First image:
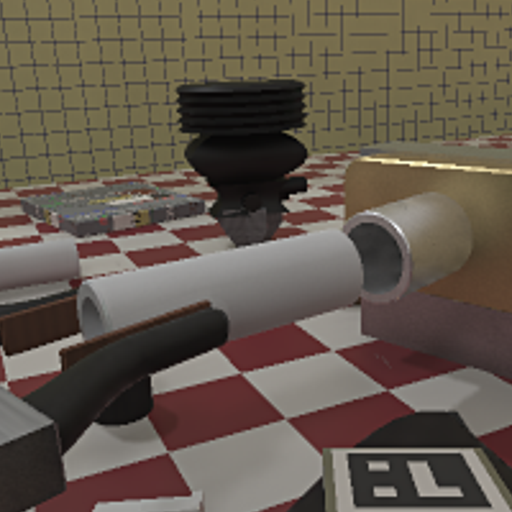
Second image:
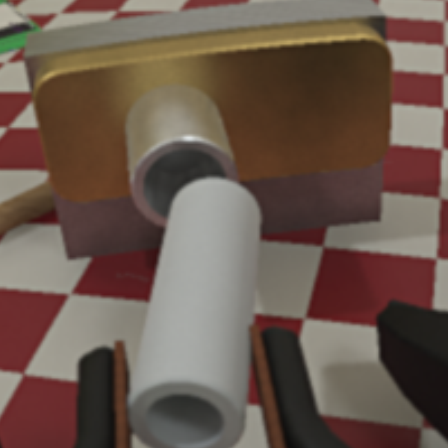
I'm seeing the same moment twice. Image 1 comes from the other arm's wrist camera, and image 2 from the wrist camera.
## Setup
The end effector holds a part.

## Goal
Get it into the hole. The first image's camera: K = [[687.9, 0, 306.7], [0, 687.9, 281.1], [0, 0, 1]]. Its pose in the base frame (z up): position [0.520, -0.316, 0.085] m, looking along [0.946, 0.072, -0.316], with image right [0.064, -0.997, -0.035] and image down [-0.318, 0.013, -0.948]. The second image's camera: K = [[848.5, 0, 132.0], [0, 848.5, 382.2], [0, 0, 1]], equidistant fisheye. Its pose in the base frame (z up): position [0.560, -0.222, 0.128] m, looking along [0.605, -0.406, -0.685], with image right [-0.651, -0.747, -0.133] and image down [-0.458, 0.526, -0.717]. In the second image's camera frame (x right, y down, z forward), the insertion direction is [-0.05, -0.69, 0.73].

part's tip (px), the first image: (337, 268)
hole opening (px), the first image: (372, 258)
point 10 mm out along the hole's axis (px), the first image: (345, 269)
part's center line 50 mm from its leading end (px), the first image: (105, 326)
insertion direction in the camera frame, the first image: [0.67, -0.26, 0.70]
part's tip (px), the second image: (215, 217)
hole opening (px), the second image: (185, 185)
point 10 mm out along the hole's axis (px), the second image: (190, 211)
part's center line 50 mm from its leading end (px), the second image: (186, 412)
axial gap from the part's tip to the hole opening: 17.7 mm
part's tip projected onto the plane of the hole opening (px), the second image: (204, 170)
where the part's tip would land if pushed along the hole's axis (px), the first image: (386, 249)

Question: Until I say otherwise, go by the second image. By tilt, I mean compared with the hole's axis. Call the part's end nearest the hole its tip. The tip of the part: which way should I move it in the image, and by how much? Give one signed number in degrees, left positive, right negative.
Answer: 12°

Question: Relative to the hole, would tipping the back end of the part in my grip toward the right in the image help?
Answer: Yes

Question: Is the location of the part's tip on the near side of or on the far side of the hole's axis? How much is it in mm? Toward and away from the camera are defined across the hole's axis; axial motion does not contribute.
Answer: near side, 2.6 mm

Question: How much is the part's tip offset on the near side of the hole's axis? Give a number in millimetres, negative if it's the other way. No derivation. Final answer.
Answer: 2.6

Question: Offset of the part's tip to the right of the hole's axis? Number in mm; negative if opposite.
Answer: 4.4

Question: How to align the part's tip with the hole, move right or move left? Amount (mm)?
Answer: left, 4.4 mm
